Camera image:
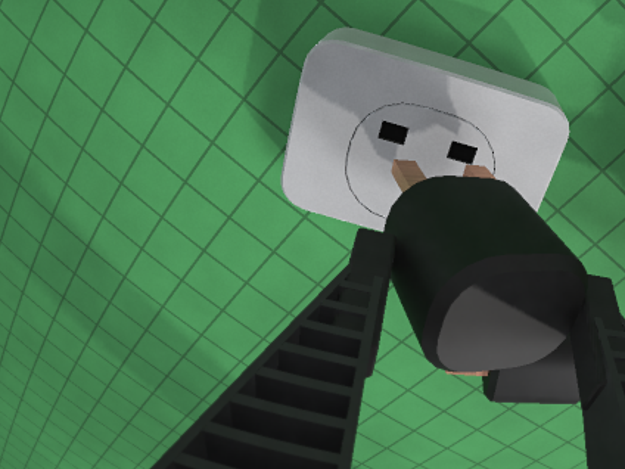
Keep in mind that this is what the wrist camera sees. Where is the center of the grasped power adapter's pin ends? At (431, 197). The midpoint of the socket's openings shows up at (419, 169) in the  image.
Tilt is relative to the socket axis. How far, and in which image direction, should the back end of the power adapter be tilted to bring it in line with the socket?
21° to the left
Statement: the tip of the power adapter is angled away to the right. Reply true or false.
false
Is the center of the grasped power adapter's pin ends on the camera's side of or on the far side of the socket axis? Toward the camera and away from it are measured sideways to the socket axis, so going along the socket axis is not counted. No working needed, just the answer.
Far side
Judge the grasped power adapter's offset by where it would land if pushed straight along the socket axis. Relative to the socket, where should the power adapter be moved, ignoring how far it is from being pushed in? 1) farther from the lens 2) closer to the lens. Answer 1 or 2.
2
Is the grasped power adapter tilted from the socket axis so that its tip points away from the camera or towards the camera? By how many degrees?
Towards, 1°
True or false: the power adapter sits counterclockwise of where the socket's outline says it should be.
True.
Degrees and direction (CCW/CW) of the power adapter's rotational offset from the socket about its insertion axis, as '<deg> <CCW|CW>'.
3 CCW
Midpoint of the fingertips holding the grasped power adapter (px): (484, 270)
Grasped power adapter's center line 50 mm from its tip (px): (502, 306)
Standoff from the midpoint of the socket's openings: 13.2 mm
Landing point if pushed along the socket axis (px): (433, 177)
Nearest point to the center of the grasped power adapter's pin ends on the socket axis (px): (416, 189)
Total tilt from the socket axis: 21°
